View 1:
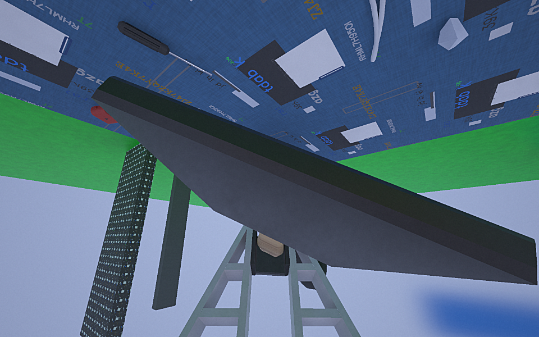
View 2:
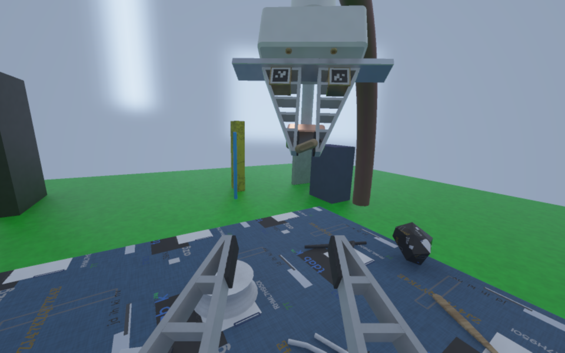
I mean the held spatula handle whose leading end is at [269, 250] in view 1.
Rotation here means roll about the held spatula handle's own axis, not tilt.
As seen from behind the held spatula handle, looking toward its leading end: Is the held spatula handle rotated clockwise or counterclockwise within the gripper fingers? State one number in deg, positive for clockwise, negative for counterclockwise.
24.2
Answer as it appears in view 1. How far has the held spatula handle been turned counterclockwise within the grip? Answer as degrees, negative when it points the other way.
-24.2
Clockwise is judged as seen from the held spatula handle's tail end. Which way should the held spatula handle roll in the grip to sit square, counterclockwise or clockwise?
Counterclockwise
